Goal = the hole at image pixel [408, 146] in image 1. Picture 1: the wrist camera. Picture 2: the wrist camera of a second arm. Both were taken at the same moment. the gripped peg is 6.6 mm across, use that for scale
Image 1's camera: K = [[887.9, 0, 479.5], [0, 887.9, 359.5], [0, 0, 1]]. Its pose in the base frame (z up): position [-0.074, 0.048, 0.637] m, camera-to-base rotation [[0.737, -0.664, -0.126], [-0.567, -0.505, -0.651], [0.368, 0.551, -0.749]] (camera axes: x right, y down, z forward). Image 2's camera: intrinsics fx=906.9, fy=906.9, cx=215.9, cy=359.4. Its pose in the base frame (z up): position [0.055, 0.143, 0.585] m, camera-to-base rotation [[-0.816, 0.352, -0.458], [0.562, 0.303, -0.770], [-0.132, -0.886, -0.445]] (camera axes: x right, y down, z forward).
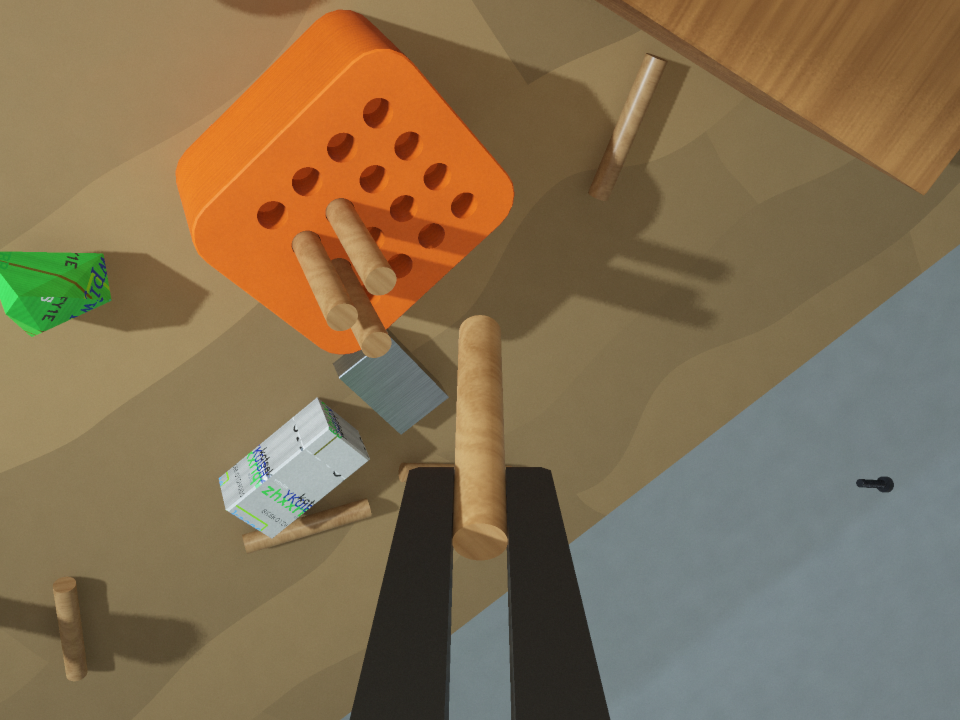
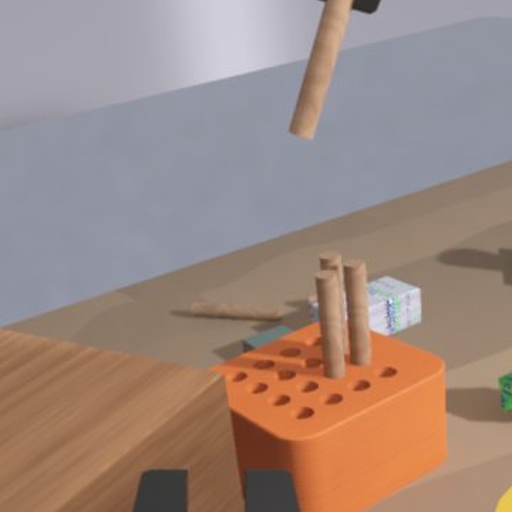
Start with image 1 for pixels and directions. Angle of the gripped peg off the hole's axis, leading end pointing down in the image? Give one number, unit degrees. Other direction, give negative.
-1.1
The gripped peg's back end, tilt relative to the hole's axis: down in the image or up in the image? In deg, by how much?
Down, 1.1°
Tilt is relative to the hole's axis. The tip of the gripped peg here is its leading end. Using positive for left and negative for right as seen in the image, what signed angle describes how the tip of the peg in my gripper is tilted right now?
-21.6°
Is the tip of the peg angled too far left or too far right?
Too far right
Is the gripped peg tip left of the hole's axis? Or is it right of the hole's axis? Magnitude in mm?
Left, 13.5 mm
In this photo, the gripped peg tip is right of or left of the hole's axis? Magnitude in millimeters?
Left, 13.5 mm
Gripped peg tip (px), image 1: [480, 332]
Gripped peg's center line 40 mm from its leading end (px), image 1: [480, 526]
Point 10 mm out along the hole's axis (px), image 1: [422, 163]
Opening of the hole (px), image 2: [279, 400]
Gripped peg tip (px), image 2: [300, 134]
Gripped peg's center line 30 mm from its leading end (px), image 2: [336, 12]
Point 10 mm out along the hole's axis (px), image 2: [275, 370]
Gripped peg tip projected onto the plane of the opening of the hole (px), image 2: [325, 399]
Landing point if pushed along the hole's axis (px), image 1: [350, 146]
